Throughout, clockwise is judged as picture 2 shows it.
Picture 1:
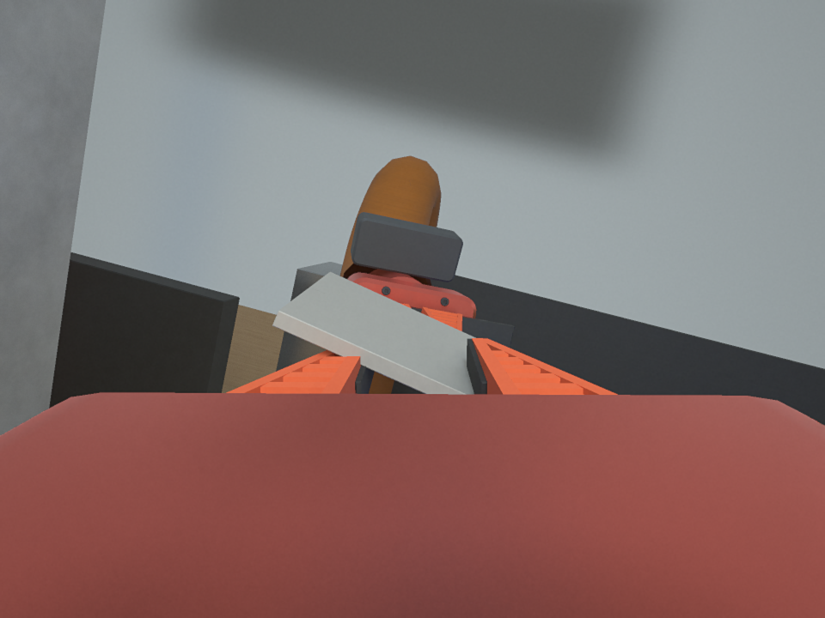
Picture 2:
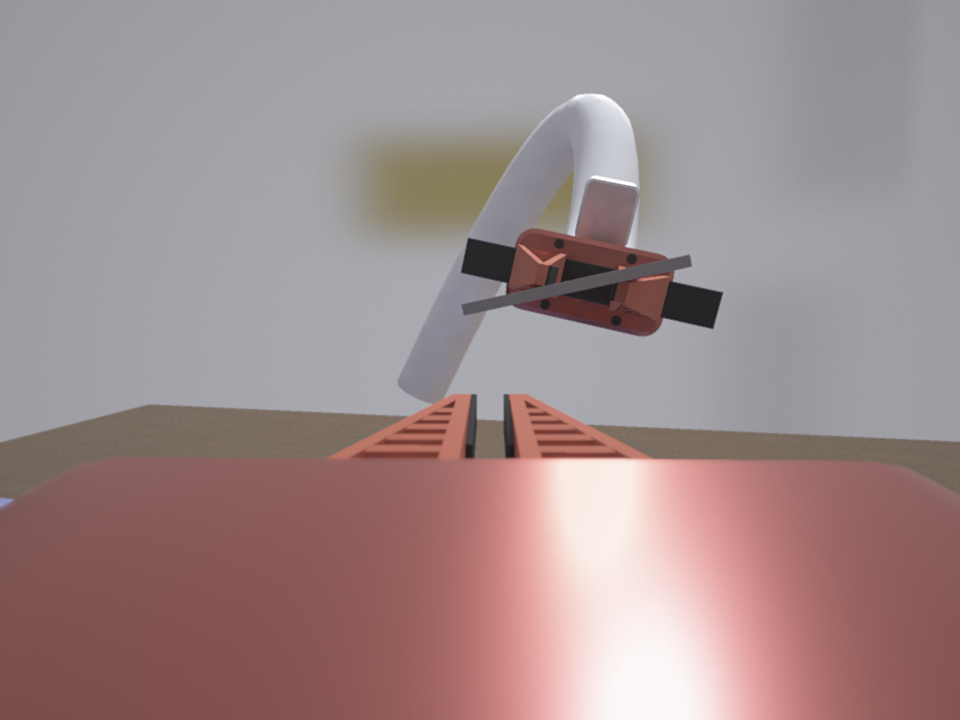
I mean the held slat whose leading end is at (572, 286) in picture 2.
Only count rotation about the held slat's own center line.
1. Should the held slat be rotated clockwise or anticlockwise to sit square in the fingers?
Clockwise
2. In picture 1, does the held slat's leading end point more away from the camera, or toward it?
Away
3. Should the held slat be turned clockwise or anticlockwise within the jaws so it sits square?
Clockwise
